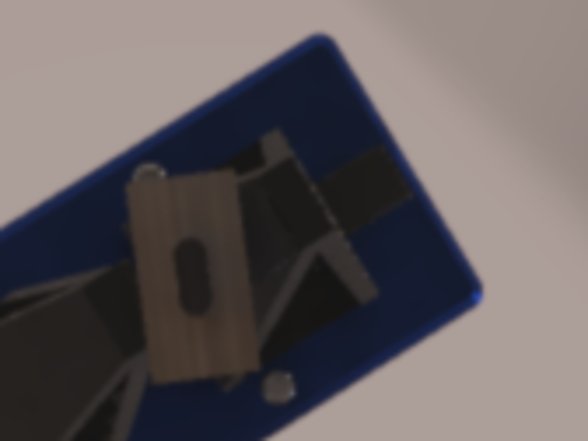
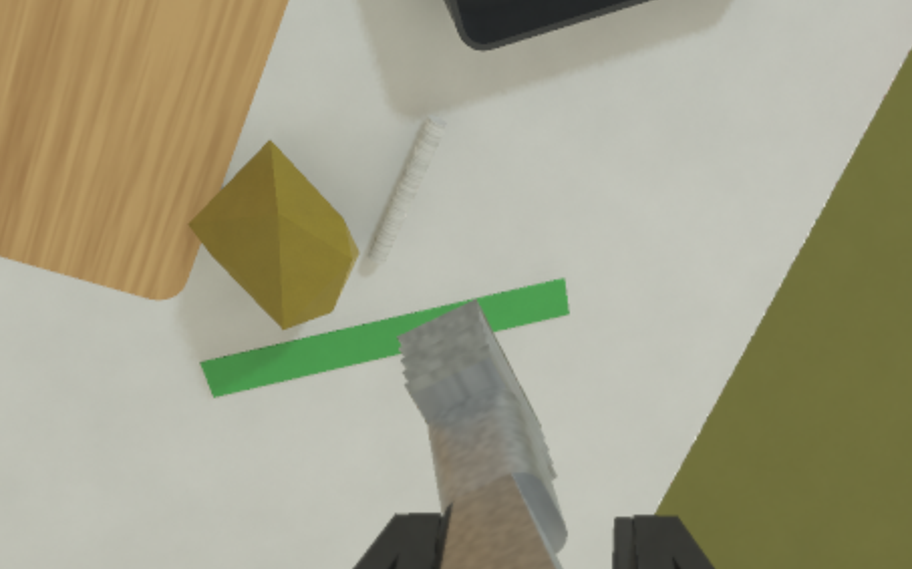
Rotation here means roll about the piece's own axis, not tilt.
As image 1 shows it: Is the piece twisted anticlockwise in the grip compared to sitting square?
no

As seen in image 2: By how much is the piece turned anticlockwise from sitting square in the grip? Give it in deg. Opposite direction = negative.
24

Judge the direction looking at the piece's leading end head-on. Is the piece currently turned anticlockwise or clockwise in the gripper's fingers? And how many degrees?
clockwise, 24°

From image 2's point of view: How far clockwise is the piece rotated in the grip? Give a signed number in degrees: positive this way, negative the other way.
-24
